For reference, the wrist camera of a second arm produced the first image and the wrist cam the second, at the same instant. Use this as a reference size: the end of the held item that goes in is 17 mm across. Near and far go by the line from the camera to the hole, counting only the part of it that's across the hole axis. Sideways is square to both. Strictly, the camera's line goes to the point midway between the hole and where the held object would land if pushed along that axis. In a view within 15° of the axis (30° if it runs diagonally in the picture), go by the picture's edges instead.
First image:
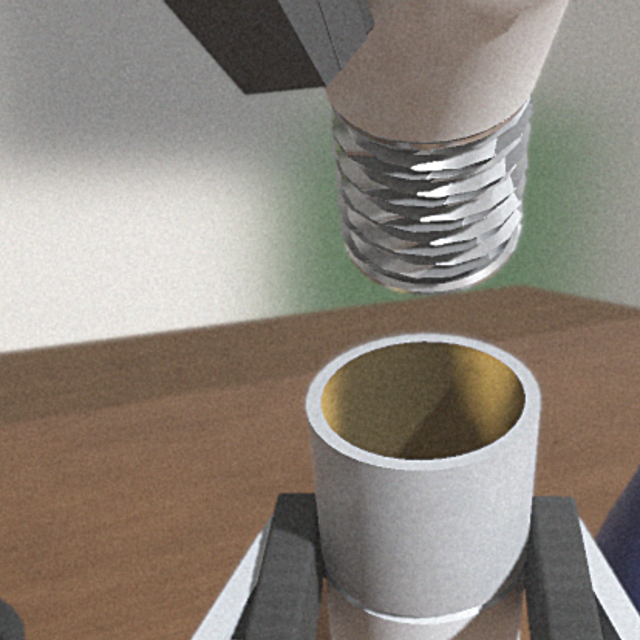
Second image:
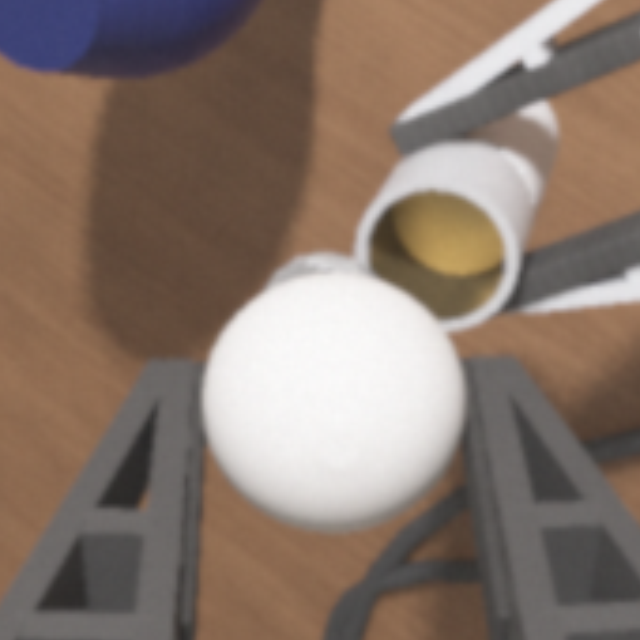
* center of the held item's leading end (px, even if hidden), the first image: (430, 234)
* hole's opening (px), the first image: (422, 396)
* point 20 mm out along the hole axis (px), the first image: (419, 179)
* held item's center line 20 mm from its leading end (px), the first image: (429, 34)
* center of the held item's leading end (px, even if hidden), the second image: (325, 314)
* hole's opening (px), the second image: (436, 256)
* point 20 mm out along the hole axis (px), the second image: (406, 316)
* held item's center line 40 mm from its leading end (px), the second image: (335, 418)
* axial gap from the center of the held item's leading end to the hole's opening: 8.8 mm
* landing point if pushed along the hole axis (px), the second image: (341, 288)
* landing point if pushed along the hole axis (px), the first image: (430, 317)
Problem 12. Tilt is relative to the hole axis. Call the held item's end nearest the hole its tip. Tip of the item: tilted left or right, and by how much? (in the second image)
Left by 10°
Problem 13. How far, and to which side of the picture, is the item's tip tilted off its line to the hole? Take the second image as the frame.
10° to the left
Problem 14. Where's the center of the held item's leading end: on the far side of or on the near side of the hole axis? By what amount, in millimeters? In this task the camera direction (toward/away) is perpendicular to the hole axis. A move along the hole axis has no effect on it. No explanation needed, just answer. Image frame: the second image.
far side, 10.6 mm
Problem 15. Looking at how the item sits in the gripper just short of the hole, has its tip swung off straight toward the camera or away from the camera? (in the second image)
Its tip has swung 14° away from the camera.
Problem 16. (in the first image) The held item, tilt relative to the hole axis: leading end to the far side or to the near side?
far side
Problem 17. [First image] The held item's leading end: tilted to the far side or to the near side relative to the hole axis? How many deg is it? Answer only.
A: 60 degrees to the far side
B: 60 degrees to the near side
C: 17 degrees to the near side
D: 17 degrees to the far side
D
